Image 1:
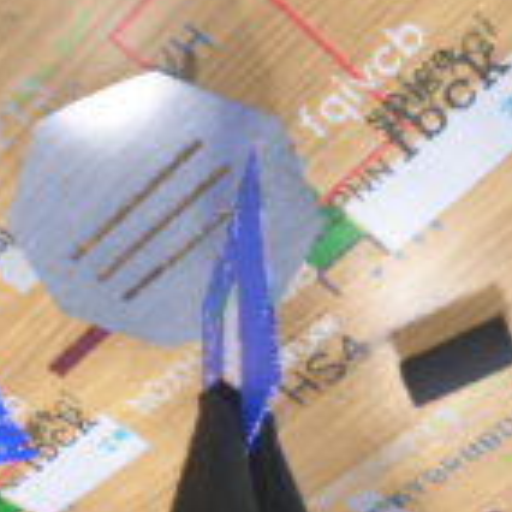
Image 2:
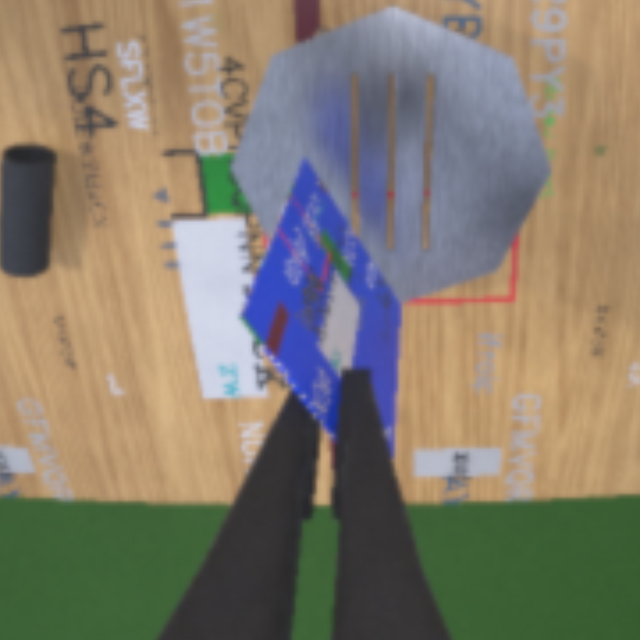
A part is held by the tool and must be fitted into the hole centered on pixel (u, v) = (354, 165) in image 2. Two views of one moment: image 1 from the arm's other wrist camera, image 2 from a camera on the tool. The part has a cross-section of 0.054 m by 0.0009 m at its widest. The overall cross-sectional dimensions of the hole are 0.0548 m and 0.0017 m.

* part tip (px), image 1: (227, 230)
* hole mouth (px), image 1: (186, 246)
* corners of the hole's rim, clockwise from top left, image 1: (124, 296), (249, 189), (253, 192), (128, 299)
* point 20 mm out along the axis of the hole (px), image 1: (183, 286)
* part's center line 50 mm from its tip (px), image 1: (232, 351)
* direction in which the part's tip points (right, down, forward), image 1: [0.02, -0.52, 0.86]
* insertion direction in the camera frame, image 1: [0.05, -0.50, 0.87]
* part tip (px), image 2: (354, 234)
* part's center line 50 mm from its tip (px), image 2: (337, 325)
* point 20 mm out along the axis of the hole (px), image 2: (351, 191)
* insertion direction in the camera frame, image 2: [0.00, -0.52, 0.86]
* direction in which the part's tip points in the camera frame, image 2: [0.04, -0.51, 0.86]
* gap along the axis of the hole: 11 mm
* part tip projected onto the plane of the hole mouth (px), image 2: (356, 219)
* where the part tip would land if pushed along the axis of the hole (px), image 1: (227, 211)
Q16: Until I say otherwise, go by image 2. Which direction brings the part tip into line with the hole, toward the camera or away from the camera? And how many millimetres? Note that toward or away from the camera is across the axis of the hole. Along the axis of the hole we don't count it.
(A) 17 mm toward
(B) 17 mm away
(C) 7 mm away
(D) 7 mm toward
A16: A
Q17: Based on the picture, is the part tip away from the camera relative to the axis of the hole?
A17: yes
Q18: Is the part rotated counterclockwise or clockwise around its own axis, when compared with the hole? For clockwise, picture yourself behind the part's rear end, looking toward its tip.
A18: counterclockwise
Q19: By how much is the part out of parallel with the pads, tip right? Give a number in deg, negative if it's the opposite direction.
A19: 2
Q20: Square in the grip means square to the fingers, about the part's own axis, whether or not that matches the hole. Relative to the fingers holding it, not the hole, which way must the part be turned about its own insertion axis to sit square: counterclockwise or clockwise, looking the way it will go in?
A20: Clockwise
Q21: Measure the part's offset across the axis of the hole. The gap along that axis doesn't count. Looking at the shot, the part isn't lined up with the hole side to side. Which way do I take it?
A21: Left
